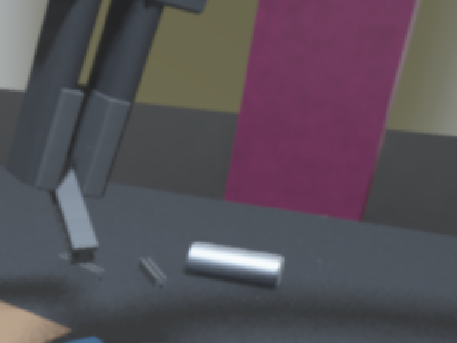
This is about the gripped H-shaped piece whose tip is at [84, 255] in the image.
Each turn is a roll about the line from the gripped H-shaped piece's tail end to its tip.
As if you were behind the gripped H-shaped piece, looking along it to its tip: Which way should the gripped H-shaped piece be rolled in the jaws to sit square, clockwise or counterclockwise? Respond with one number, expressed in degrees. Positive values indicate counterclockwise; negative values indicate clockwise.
17
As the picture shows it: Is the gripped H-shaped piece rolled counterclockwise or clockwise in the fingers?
Counterclockwise
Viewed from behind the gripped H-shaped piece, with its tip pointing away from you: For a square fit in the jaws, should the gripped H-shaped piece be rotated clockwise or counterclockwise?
Counterclockwise
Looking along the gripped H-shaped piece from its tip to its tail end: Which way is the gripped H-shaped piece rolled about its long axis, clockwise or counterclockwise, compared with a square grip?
Counterclockwise
